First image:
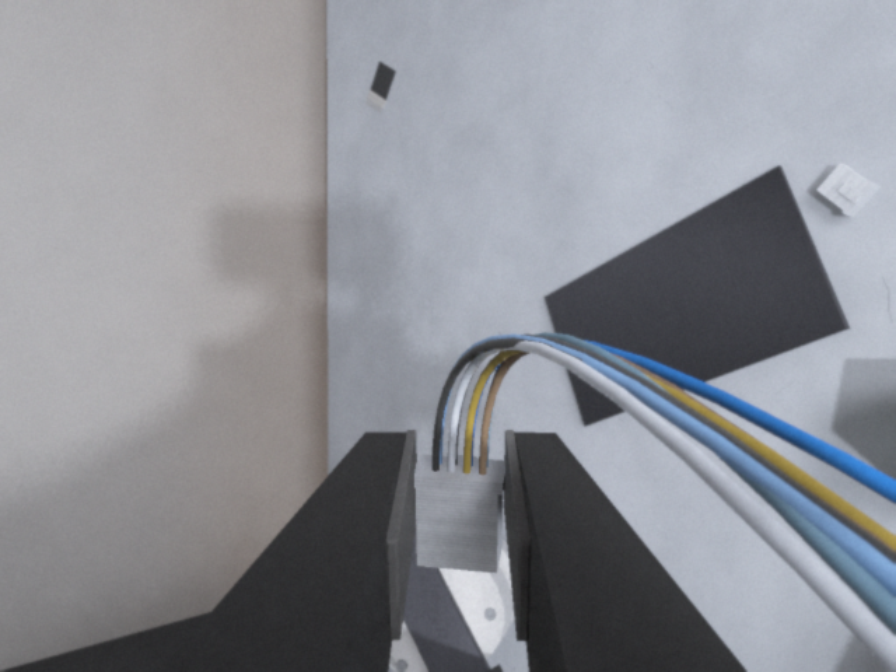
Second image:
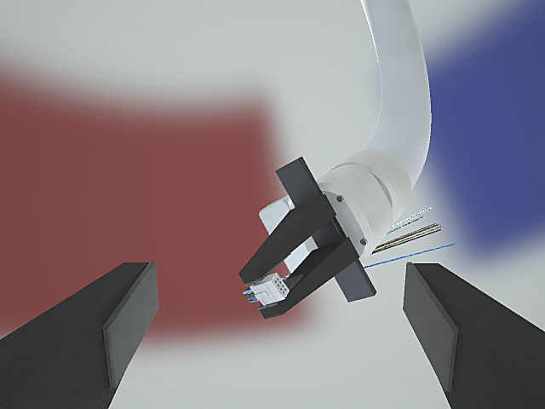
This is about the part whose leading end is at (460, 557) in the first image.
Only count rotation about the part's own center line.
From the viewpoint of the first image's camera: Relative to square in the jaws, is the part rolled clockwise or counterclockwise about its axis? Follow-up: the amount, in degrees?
clockwise, 9°
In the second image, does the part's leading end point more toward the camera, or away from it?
toward
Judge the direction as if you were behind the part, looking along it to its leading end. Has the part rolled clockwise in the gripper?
yes
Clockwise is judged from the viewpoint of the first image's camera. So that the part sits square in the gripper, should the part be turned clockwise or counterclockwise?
counterclockwise
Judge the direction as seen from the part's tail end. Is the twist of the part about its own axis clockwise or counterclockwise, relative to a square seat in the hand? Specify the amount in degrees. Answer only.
clockwise, 9°
